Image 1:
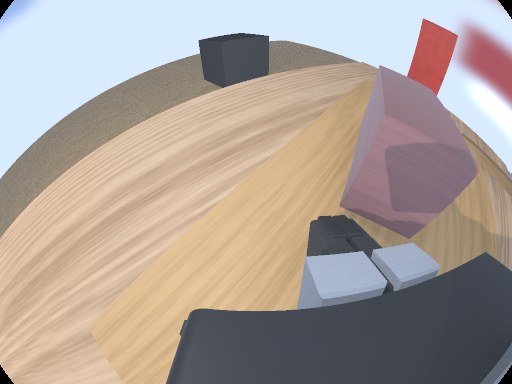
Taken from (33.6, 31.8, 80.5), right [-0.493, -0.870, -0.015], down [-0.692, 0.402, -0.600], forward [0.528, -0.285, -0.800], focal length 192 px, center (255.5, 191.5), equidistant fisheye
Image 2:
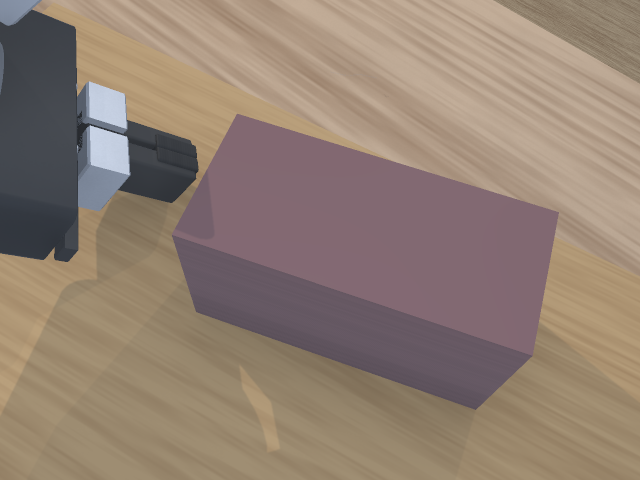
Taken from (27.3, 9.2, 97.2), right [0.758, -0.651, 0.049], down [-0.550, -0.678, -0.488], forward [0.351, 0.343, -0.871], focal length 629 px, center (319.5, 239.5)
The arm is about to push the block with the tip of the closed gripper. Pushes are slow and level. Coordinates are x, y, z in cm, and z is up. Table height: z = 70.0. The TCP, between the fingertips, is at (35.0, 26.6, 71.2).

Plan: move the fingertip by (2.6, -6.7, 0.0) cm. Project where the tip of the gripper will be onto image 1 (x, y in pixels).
(366, 165)

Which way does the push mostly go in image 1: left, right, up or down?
up

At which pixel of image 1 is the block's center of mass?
(400, 134)

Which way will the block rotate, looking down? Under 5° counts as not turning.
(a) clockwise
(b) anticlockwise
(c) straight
a

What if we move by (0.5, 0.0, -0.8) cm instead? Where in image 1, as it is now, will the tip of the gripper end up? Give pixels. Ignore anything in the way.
(319, 237)

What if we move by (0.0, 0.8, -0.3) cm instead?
(315, 248)

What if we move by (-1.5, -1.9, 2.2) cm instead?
(387, 221)

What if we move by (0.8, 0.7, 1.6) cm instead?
(317, 219)
